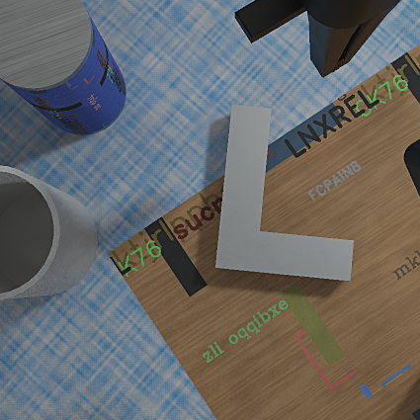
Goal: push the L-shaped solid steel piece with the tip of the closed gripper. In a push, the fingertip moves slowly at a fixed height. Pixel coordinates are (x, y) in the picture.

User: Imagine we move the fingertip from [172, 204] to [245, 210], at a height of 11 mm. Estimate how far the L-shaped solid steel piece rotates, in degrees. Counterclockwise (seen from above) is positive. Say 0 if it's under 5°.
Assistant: 0
